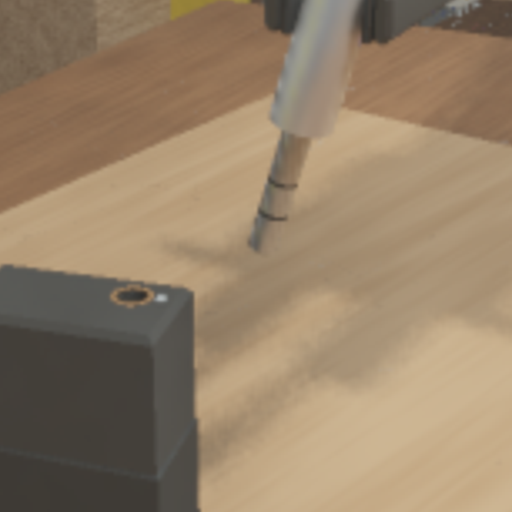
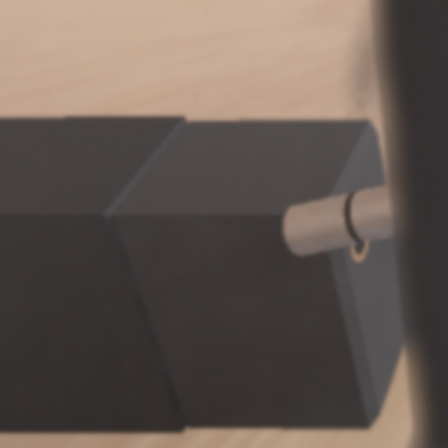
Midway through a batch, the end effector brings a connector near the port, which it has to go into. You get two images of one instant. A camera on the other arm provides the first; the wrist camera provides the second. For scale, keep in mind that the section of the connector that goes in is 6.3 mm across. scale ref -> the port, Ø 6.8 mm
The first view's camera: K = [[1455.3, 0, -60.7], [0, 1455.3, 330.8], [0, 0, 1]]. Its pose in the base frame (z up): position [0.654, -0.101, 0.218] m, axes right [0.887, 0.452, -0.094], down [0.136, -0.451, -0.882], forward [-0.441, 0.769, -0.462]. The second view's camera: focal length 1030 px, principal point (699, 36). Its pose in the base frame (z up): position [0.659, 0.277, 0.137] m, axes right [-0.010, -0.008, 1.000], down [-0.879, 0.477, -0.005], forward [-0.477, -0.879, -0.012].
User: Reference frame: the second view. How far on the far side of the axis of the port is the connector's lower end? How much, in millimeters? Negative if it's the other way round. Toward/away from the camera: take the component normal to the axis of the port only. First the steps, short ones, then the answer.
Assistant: The second view: leading end at (291, 232), port at (359, 233)
The first view: leading end at (261, 250), port at (132, 296)
Let g be the gap along the axis, d the offset away from the second view's camera, and s the offset downward in the second view
s ≈ -0.2 mm
In the second view it looks -8.2 mm out along the axis: 0.95 g + 0.32 d = -8.2
In the first view it looks 27.5 mm across the axis (right is positive): -0.87 d - 0.49 s = 27.5
Solving: g = 2.0 mm, d = -31.5 mm
So: -31.5

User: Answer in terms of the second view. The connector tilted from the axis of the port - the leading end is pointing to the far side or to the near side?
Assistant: Far side

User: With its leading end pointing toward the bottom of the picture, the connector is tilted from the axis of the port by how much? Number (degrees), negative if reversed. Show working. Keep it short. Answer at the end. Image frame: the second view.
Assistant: Leading end at (291, 232)
10 mm back along its center line: (364, 216)
If it were straight, that would be at (370, 231)
The difference has a component of 15.7 px toward the top of the picture
At about 8.11 px/mm, that's 15.7 / 8.11 = 1.9 mm
Its back end leans asin(1.9 / 10) = 11° that way, so its leading end points toward the bottom of the picture
So: 11
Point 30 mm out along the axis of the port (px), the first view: (127, 160)
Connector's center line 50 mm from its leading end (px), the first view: (329, 30)
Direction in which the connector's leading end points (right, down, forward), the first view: [-0.14, 0.82, 0.55]
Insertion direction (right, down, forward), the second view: [-1.00, 0.00, 0.01]
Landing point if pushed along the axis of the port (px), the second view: (276, 232)
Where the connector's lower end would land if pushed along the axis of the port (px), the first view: (260, 258)
